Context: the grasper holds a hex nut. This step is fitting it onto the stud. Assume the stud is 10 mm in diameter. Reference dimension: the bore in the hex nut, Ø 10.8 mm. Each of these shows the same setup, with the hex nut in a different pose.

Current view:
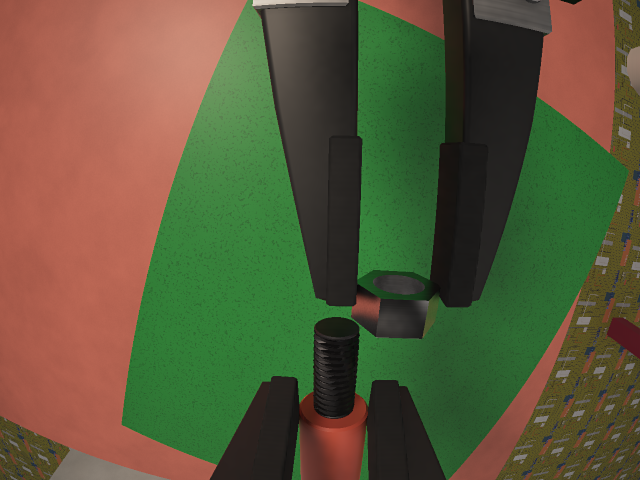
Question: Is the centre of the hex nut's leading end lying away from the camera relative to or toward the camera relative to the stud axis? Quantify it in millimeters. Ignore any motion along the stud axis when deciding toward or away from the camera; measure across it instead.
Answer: Away, 2 mm
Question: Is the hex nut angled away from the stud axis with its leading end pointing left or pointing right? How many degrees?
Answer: Left, 2°
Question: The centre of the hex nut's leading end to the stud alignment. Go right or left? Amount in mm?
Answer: Left, 12 mm
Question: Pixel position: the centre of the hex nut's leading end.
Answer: (393, 320)
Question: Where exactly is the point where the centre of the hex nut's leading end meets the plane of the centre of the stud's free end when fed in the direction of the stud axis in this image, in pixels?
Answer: (393, 324)
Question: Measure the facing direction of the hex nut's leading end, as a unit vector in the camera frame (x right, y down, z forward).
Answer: [-0.05, 0.97, 0.25]

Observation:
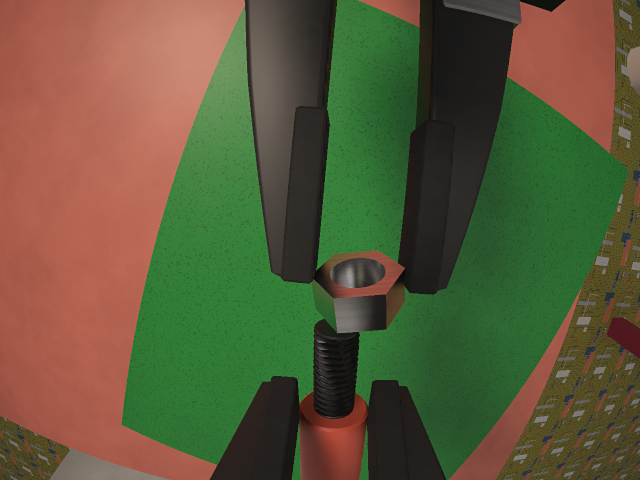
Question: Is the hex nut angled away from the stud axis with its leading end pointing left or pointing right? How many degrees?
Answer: Right, 6°
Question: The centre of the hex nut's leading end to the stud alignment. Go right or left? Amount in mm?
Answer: Left, 5 mm
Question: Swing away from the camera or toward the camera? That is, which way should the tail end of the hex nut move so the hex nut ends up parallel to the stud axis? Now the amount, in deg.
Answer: Away, 13°
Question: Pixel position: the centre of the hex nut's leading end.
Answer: (360, 306)
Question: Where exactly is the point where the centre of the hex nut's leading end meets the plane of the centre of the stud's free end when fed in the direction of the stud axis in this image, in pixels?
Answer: (359, 326)
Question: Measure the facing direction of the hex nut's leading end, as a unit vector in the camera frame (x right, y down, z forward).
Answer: [0.12, 0.89, 0.44]

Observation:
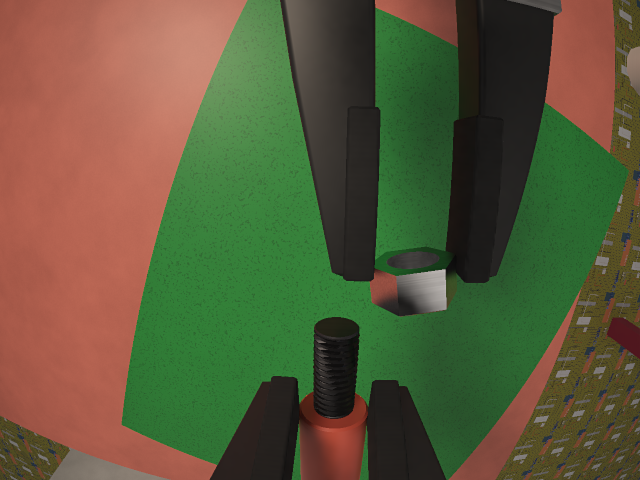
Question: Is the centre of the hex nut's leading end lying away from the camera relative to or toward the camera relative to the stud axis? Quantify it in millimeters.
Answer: Away, 3 mm
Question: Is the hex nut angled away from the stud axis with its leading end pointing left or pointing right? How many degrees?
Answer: Right, 9°
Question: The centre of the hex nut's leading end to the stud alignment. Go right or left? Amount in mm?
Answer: Left, 16 mm
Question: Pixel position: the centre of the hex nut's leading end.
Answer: (415, 298)
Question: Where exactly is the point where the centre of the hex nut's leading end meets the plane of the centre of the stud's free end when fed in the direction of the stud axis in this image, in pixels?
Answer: (412, 324)
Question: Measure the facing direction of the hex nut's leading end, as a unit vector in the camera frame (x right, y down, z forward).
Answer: [0.15, 0.96, 0.23]

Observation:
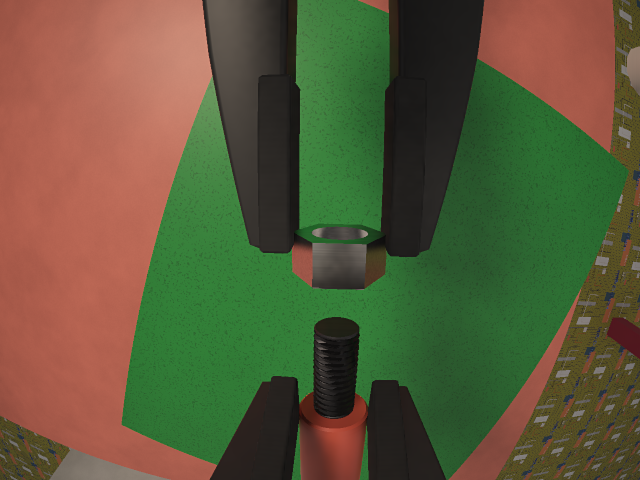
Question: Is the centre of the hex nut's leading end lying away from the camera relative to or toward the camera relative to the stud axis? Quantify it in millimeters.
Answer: 0 mm
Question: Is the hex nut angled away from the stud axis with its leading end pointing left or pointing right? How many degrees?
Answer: 0°
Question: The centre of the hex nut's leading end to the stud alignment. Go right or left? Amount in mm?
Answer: 0 mm
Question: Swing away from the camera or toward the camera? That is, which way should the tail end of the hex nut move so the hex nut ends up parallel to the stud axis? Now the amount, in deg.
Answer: 0°
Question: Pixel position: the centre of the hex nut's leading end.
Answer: (338, 274)
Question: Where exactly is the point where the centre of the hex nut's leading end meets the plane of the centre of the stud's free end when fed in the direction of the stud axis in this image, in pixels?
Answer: (336, 326)
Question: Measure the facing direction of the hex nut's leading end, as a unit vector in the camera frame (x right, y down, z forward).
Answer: [-0.01, 0.97, 0.25]

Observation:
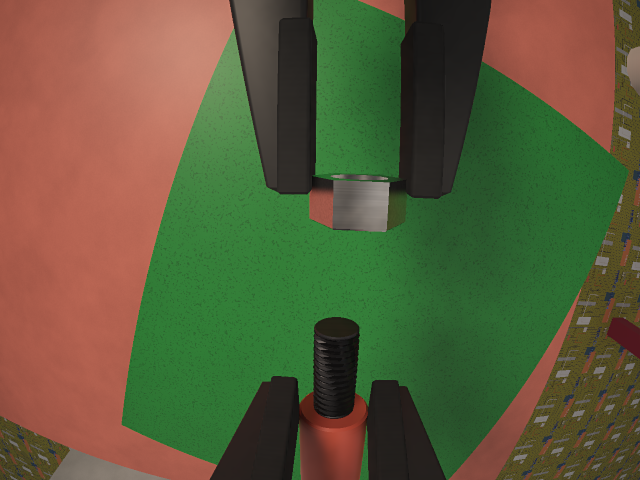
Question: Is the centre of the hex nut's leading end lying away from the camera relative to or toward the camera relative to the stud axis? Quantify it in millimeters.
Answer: 0 mm
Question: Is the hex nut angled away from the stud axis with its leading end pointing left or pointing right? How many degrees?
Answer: Left, 1°
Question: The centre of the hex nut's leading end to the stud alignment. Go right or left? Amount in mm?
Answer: Left, 3 mm
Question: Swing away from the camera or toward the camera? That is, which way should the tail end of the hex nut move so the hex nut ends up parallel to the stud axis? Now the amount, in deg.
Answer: Away, 1°
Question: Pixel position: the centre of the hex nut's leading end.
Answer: (357, 221)
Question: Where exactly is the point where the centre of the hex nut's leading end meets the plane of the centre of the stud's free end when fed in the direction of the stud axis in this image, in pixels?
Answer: (352, 326)
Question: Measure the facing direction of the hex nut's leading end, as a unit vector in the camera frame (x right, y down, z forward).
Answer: [-0.02, 0.97, 0.26]

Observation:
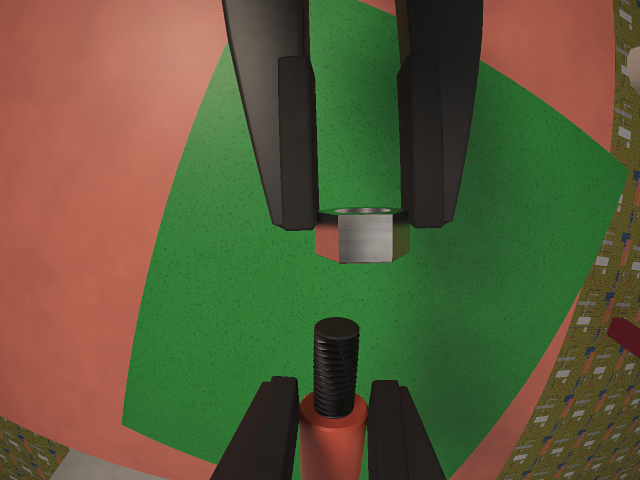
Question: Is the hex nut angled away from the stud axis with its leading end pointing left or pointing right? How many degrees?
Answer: Right, 3°
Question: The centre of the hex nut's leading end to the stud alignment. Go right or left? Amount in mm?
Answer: Left, 5 mm
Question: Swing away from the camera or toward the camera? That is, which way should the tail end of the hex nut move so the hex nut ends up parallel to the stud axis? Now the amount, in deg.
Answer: Toward, 4°
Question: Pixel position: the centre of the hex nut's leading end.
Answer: (363, 253)
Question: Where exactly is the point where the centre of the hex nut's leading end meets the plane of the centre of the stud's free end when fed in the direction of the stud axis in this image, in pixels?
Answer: (358, 327)
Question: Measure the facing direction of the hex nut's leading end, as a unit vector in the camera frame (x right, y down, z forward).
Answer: [0.03, 0.98, 0.17]

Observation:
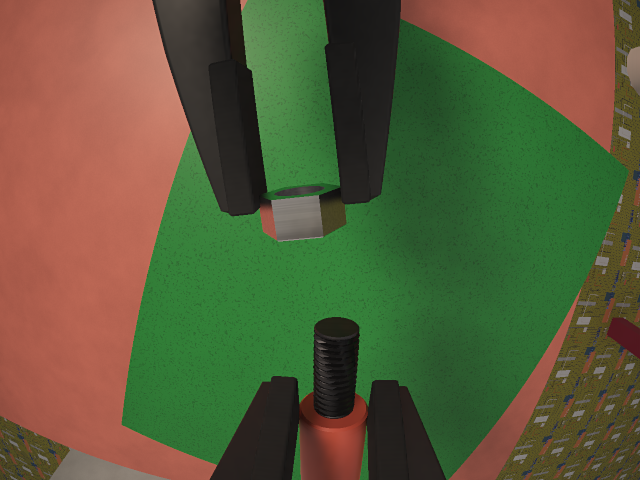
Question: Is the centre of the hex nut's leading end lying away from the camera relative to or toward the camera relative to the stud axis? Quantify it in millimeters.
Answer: Away, 9 mm
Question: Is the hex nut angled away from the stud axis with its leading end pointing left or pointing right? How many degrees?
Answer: Right, 7°
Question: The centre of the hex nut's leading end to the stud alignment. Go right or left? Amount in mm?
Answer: Right, 7 mm
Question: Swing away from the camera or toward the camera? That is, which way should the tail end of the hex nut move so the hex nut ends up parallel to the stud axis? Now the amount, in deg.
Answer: Away, 3°
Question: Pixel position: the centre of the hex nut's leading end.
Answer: (304, 229)
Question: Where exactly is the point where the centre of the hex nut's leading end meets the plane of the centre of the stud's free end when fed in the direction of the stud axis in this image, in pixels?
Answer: (304, 307)
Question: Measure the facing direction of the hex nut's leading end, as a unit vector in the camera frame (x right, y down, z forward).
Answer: [0.11, 0.95, 0.29]

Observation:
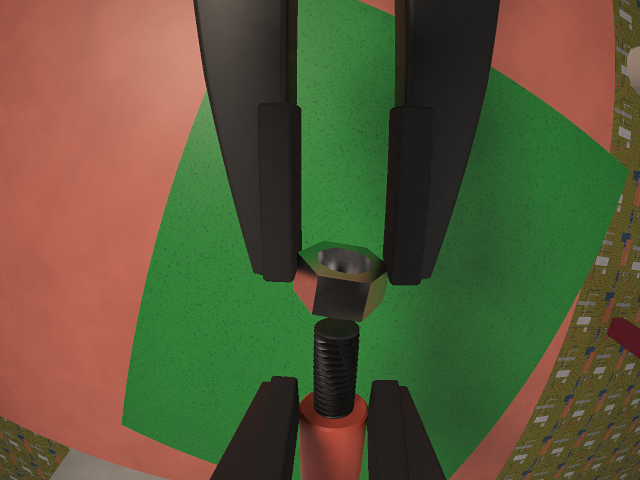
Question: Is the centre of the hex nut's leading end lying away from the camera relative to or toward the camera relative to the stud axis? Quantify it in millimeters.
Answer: 0 mm
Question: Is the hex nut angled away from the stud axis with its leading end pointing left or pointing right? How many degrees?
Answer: Left, 8°
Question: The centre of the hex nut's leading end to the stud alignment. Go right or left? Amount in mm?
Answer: 0 mm
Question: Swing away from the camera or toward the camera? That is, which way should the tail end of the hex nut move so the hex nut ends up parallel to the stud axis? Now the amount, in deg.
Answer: Away, 8°
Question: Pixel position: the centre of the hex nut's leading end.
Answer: (337, 297)
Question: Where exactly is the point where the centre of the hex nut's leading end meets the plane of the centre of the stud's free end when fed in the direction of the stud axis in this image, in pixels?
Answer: (336, 326)
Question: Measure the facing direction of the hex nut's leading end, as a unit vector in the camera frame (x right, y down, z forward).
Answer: [-0.14, 0.91, 0.38]
